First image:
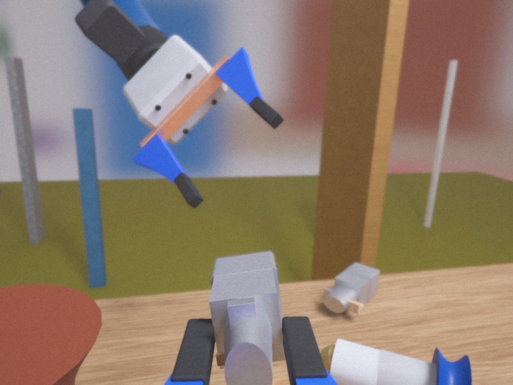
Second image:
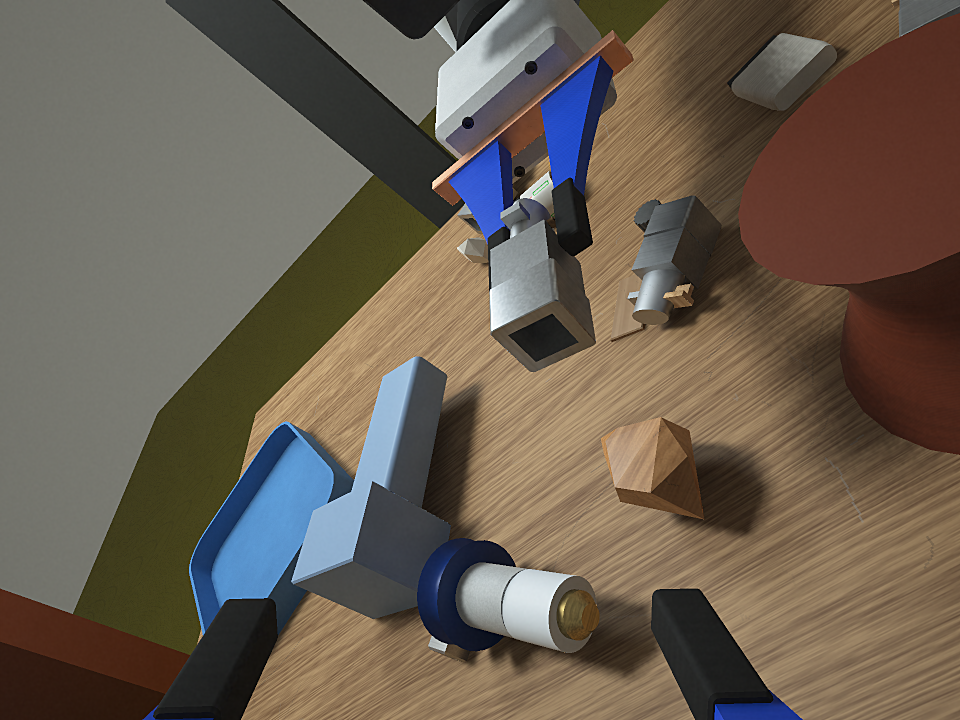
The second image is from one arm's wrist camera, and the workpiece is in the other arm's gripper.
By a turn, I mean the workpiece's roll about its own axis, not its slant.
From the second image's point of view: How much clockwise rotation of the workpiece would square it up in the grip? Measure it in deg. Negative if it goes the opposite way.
-7
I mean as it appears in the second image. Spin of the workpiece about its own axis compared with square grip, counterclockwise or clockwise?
clockwise
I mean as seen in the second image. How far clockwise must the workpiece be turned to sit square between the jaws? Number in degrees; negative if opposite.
-7
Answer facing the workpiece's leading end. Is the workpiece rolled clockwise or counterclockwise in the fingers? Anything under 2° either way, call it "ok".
clockwise
